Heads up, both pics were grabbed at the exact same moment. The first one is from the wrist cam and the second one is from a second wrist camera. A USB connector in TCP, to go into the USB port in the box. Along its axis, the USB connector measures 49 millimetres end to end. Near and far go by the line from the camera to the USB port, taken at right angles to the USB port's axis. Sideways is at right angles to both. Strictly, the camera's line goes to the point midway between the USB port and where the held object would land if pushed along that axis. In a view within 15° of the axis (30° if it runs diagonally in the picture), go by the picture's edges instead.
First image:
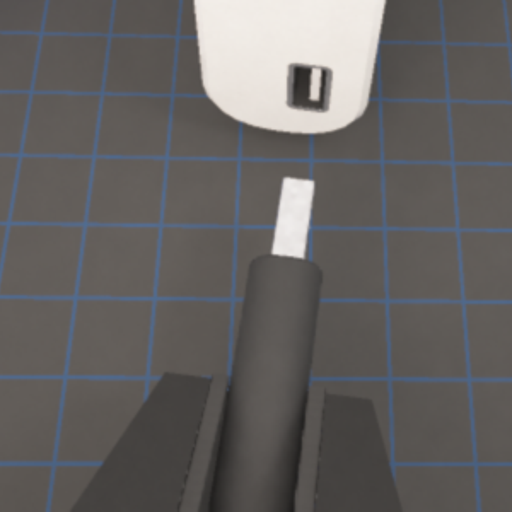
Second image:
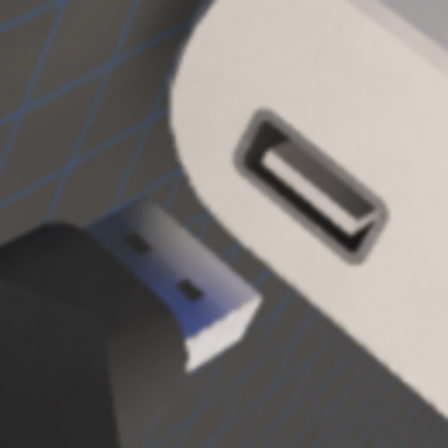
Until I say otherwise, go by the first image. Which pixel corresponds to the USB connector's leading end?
(297, 195)
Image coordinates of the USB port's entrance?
(309, 88)
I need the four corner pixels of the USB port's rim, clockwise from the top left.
(293, 65), (327, 69), (323, 109), (292, 105)
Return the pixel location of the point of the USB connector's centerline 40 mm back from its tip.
(254, 488)
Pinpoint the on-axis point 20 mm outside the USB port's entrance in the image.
(291, 206)
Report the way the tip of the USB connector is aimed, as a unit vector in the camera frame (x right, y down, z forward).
[0.11, -0.84, 0.53]
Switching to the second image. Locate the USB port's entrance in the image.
(308, 186)
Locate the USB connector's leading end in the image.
(192, 266)
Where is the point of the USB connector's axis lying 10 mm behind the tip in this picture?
(118, 308)
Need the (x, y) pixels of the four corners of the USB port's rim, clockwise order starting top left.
(264, 116), (380, 210), (354, 257), (240, 162)
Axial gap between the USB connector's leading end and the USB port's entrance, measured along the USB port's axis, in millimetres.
18.5 mm
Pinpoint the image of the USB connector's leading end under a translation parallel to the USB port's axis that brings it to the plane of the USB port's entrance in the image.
(311, 198)
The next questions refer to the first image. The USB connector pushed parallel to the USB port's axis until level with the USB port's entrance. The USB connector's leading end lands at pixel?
(314, 86)
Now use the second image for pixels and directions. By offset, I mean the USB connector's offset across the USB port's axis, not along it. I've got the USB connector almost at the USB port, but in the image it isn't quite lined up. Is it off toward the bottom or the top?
bottom
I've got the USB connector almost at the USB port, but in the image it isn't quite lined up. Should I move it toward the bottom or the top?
top
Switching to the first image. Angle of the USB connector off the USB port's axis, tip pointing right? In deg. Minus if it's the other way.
0
